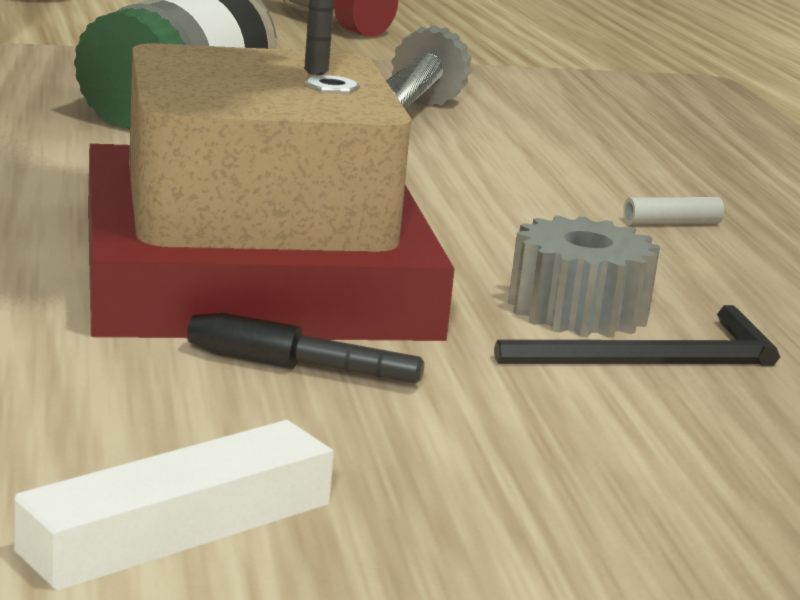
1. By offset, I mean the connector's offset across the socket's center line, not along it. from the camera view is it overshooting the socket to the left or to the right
to the left
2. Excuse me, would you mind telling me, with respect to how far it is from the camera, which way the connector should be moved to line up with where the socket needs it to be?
Nearer the camera
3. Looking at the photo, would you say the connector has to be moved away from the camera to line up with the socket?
No
